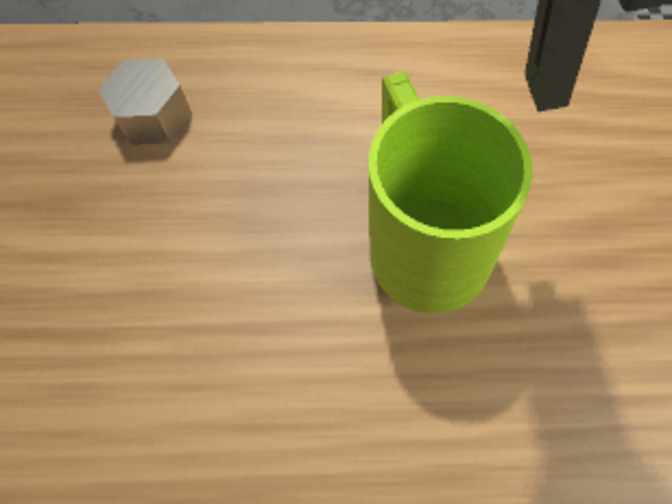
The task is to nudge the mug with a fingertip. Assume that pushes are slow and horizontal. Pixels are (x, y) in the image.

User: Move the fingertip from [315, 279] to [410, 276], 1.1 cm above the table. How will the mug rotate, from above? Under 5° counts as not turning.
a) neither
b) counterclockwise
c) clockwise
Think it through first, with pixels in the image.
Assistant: In the image, it goes mostly right.
The center of mass is at [432, 207]. Projected to the push's height, it's at [427, 234].
The push's line passes below the center of mass.
Pushing right, below the center of mass, turns it counterclockwise.
Answer: b
